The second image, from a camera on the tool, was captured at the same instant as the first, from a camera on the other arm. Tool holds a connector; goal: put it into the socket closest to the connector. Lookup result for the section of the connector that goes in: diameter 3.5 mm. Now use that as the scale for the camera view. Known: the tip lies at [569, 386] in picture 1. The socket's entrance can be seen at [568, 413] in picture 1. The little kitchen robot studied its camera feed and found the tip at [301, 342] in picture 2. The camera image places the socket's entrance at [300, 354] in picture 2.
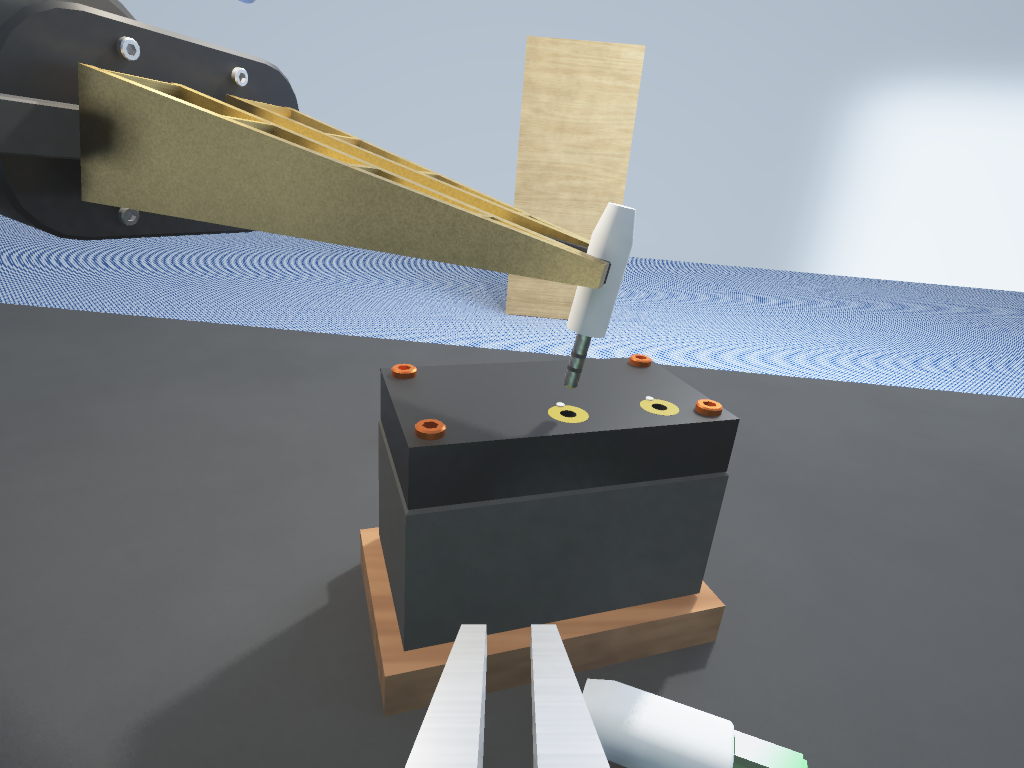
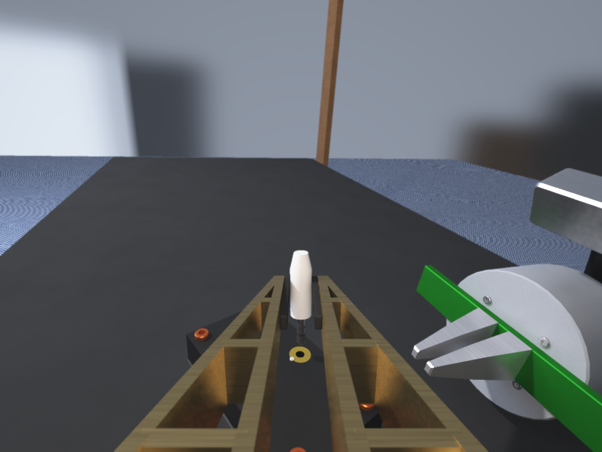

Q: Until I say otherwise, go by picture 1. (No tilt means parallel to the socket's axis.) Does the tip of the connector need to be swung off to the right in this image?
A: Yes.
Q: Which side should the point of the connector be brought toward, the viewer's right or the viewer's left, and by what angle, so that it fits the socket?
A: The viewer's right, 9°
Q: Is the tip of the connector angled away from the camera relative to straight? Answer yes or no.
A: no
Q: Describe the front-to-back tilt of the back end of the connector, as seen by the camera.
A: Leaning away from the camera
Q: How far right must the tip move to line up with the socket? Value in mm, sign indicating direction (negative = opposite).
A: 0.5
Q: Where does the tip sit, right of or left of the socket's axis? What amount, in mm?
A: Left, 0.5 mm
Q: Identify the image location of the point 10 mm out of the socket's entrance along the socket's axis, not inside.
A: [573, 375]
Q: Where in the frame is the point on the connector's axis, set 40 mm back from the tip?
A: [619, 215]
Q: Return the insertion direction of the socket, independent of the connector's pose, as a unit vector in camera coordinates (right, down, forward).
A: [-0.08, 0.92, 0.38]
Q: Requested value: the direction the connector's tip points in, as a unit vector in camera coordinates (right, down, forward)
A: [-0.23, 0.90, 0.36]
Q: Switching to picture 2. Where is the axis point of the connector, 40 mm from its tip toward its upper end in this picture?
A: [301, 257]
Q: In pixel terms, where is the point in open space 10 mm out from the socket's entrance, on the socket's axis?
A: [301, 336]
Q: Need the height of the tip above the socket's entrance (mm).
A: 7.1 mm
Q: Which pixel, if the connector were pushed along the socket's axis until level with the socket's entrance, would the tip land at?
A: [300, 355]
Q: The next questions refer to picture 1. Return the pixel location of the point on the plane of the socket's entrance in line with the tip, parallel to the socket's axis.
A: [566, 413]
